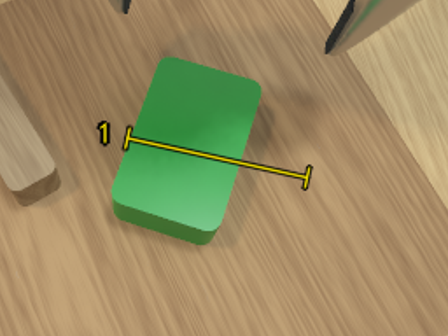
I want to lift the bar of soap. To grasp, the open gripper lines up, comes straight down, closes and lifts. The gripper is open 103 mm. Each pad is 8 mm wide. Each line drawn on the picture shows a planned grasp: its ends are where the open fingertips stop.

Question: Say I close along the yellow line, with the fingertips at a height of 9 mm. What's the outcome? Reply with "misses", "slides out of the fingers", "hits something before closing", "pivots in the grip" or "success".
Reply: success
